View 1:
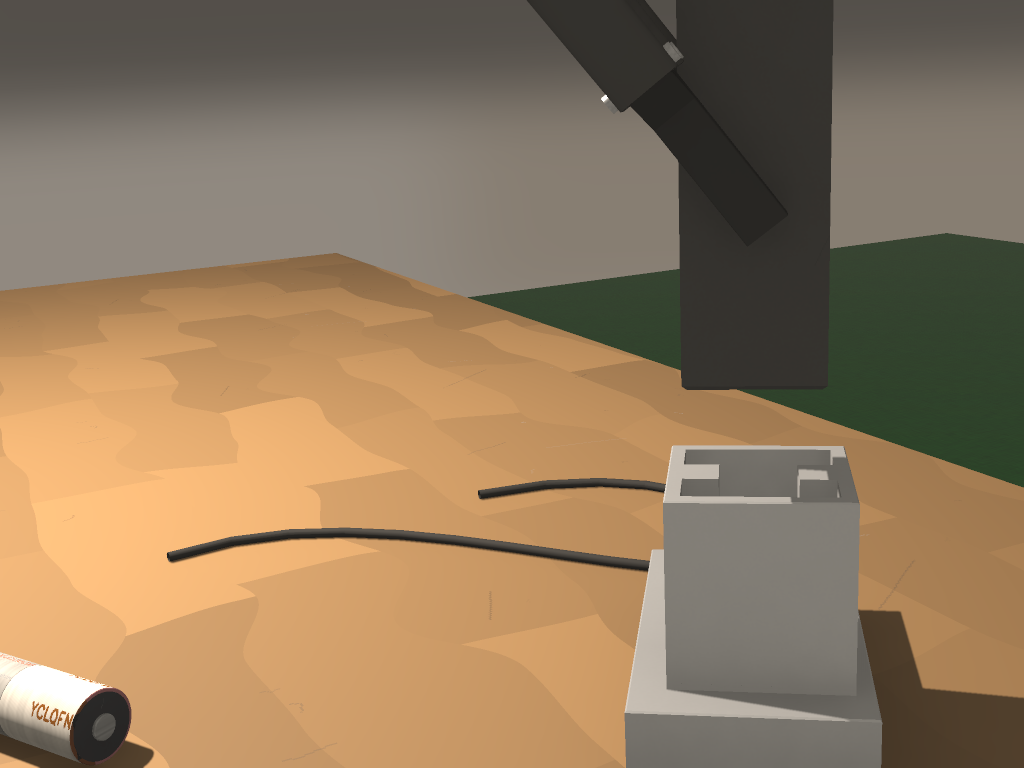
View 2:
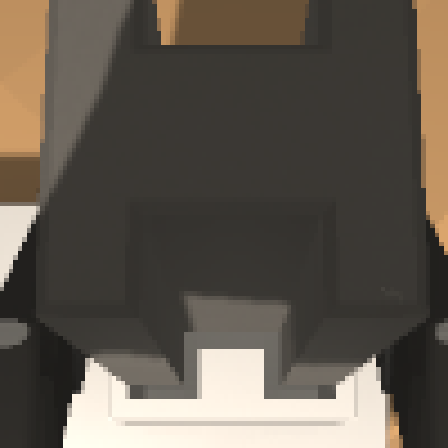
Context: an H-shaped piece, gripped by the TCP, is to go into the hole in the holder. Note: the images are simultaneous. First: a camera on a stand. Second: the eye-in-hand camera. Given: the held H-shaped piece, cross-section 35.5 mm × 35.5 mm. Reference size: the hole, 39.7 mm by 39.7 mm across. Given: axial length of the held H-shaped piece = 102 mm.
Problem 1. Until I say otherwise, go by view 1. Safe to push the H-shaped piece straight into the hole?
Yes. It's lined up and straight, so guide it straight in.
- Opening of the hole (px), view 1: (758, 471)
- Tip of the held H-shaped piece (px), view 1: (753, 373)
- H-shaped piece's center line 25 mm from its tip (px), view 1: (753, 278)
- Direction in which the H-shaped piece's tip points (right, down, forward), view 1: [0.04, 0.97, 0.25]
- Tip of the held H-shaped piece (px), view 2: (231, 284)
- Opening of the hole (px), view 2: (231, 296)
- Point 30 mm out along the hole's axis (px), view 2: (231, 273)
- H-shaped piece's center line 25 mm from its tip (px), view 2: (231, 261)
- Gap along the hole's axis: 26.8 mm
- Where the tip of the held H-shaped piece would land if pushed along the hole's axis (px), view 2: (231, 303)
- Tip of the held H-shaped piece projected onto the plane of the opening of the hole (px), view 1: (753, 471)
